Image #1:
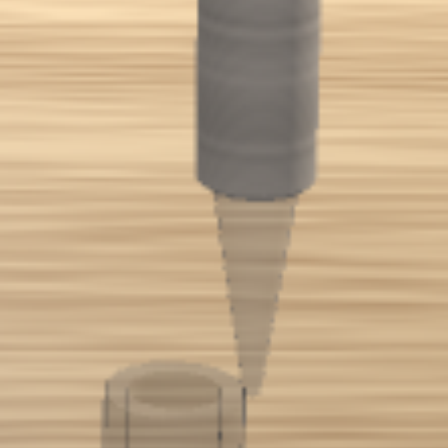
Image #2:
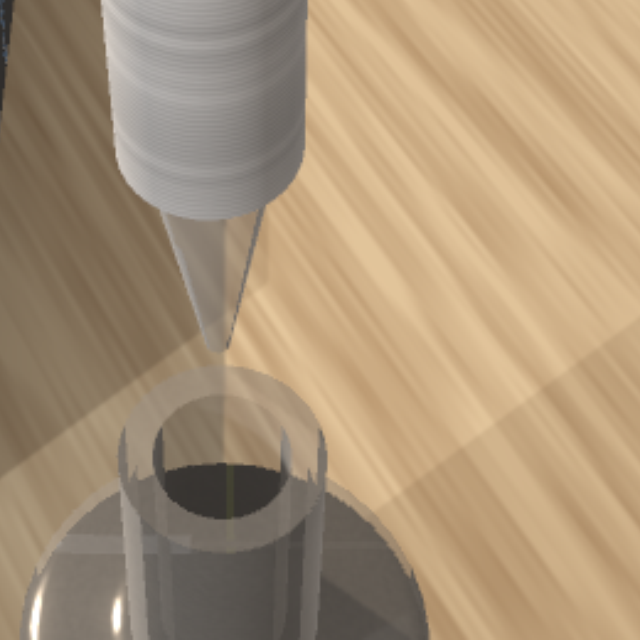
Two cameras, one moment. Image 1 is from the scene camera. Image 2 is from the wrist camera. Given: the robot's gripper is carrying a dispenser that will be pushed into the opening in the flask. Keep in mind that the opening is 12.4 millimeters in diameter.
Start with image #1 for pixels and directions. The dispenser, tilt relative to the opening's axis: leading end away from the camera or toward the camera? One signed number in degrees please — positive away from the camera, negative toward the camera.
-1
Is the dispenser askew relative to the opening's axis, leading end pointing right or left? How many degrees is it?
1° right
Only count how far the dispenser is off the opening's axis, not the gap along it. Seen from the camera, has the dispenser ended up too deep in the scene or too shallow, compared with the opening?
Too shallow
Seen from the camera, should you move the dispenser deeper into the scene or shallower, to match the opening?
Deeper
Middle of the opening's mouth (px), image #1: (175, 390)
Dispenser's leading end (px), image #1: (251, 393)
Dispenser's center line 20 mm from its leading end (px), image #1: (254, 249)
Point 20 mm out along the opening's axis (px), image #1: (179, 248)
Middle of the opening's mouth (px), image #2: (222, 455)
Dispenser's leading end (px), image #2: (217, 342)
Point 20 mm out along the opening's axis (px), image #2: (221, 327)
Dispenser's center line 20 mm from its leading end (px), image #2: (212, 214)
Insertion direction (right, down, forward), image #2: [0.03, 0.72, 0.70]
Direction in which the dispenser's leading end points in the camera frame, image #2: [0.05, 0.70, 0.71]
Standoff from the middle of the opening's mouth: 1.7 mm
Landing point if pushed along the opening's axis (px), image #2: (218, 352)
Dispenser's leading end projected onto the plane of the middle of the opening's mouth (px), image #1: (251, 405)
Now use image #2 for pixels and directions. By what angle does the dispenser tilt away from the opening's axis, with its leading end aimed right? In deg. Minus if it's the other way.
+1
